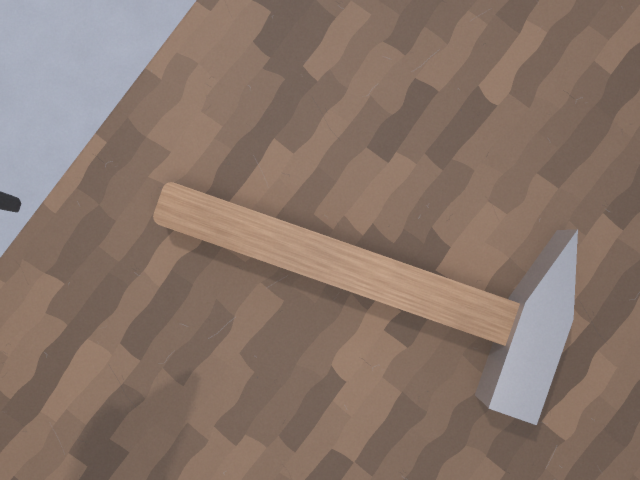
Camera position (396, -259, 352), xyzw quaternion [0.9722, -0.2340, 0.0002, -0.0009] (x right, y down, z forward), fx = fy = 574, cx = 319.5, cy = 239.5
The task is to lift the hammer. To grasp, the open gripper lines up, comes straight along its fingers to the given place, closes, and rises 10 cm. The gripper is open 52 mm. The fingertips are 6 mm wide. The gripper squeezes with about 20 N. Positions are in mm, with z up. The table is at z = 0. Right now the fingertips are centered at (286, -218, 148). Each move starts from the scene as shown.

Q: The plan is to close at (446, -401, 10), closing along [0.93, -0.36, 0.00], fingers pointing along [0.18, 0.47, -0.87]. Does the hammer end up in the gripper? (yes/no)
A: no

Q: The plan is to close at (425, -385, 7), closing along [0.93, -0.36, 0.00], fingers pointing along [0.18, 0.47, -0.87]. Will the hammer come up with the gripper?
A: No

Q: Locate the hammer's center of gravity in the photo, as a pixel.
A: (507, 328)
